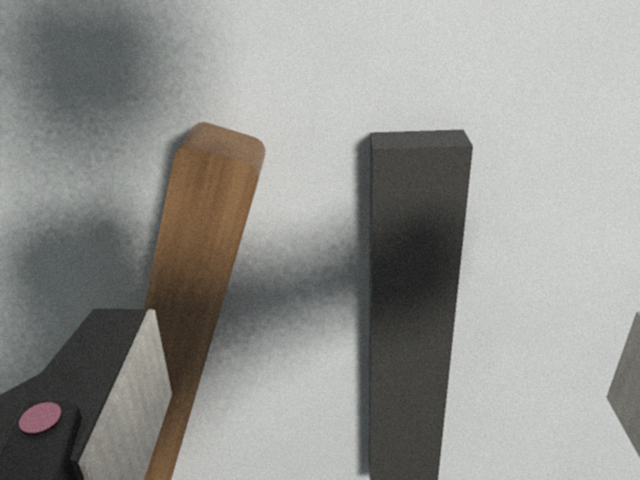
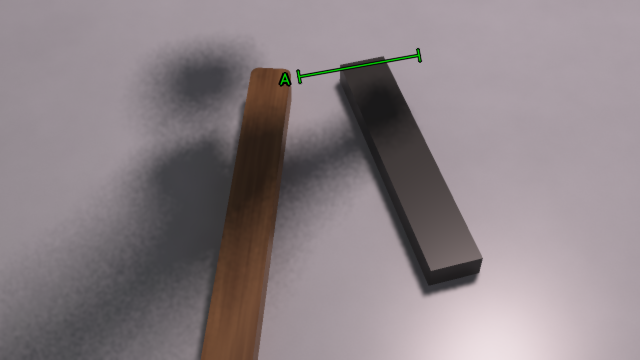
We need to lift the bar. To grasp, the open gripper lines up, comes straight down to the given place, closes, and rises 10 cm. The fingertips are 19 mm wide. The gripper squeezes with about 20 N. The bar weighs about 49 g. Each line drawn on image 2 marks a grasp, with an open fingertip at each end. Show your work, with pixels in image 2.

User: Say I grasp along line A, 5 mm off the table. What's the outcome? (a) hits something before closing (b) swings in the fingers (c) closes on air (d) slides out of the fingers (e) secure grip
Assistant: Open fingertips: (299, 76) and (419, 55)
Way in: a finger hits the hammer at (289, 71).
Answer: a
